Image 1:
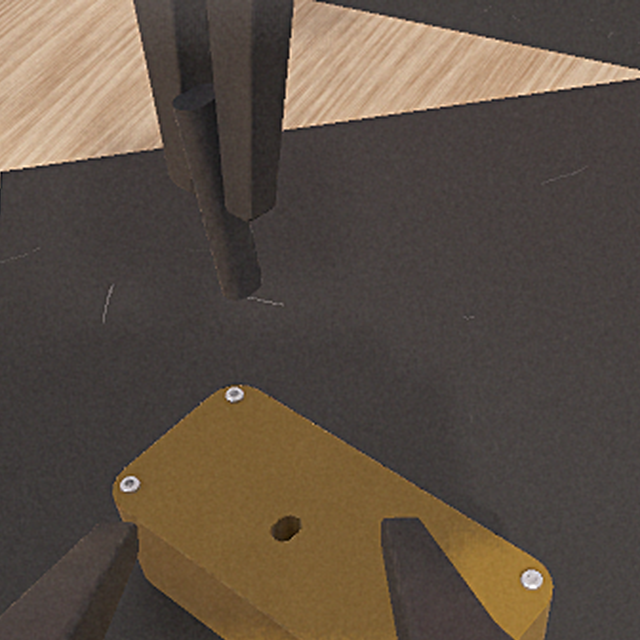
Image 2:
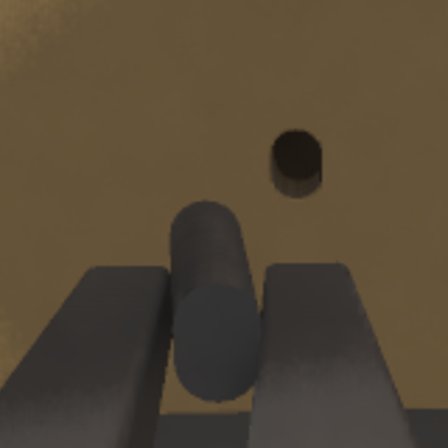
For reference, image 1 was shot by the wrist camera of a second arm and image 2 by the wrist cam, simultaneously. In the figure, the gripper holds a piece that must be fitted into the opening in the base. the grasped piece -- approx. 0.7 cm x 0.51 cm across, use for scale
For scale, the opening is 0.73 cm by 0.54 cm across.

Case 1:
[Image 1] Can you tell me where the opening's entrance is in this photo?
[286, 527]
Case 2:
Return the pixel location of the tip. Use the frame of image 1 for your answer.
[242, 286]
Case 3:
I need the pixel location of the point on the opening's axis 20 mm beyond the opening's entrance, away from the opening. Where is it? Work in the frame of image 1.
[275, 470]
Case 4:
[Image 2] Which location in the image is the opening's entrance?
[296, 164]
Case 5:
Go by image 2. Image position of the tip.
[206, 249]
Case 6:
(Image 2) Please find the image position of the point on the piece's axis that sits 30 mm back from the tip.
[217, 336]
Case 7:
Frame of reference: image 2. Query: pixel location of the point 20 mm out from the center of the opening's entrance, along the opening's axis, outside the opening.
[293, 191]
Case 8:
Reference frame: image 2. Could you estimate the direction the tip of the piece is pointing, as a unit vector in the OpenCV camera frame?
[-0.11, -0.16, 0.98]
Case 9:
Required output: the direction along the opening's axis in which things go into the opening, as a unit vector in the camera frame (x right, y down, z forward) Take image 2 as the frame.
[-0.04, -0.16, 0.99]
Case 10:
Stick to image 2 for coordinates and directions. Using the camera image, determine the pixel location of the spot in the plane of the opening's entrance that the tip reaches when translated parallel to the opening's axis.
[246, 130]
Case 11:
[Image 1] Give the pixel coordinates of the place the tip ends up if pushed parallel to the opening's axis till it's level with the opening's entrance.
[292, 551]
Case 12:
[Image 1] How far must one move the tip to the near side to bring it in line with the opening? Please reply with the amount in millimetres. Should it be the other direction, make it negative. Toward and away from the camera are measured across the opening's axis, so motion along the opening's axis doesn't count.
-6.3
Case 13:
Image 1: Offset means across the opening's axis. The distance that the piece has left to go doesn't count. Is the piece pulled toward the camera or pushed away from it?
pulled
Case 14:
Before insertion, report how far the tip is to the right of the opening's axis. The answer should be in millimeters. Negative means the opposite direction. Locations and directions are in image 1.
0.4
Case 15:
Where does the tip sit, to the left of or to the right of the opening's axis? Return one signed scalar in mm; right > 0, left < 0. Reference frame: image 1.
0.4
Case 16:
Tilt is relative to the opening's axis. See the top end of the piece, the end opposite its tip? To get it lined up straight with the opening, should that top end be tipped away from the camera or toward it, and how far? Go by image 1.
Toward the camera, 3.6 degrees.
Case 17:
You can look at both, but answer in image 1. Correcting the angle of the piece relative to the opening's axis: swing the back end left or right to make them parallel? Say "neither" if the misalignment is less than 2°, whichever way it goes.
right
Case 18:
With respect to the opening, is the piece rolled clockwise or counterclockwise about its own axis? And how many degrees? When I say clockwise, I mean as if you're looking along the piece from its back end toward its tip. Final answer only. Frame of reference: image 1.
0.0°
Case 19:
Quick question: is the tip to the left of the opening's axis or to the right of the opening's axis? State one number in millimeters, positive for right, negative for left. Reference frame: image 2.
-5.2
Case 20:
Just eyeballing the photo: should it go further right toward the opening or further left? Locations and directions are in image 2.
It should go further right.
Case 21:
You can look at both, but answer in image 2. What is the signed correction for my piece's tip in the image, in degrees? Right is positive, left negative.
4.4°
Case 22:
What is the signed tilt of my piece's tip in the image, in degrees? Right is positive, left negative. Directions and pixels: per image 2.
-4.4°
